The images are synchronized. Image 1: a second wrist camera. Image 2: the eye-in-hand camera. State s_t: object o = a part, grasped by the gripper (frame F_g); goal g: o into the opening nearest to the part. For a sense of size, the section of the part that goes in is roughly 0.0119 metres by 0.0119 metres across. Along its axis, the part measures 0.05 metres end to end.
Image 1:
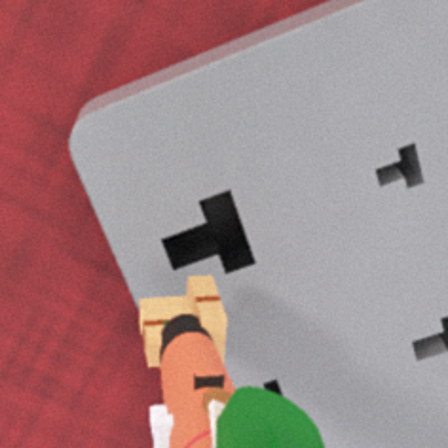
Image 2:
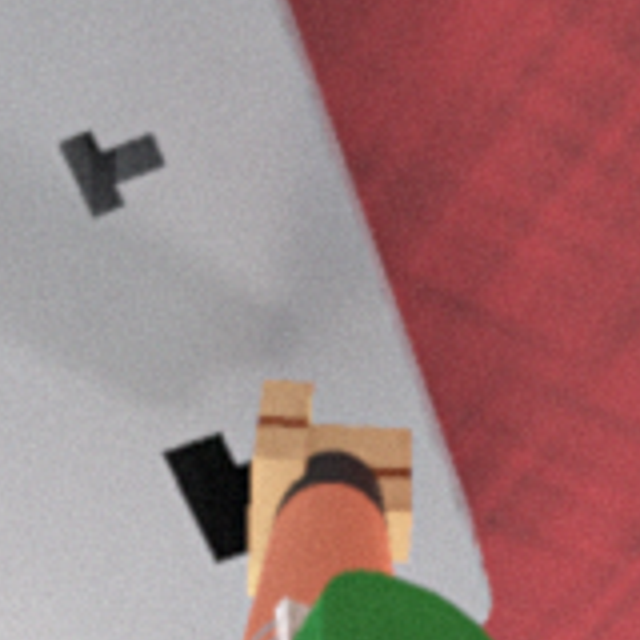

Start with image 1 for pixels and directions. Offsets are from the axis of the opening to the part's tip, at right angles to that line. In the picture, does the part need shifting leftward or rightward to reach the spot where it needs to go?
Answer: It needs shifting rightward.

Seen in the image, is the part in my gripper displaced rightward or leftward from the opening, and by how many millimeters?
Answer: Leftward, 5.3 mm

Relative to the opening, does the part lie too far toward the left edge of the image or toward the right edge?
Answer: It lies too far toward the left edge.

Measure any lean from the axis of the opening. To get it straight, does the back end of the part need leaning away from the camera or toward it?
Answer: Toward the camera

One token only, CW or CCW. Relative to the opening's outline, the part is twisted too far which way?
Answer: CW

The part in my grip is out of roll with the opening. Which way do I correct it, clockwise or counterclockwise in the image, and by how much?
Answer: Counterclockwise, by 22°.

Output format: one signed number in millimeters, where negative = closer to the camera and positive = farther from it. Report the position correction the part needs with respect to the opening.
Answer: -8.8

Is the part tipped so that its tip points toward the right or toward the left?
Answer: Its tip points toward the left.

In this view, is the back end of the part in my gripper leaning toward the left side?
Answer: No
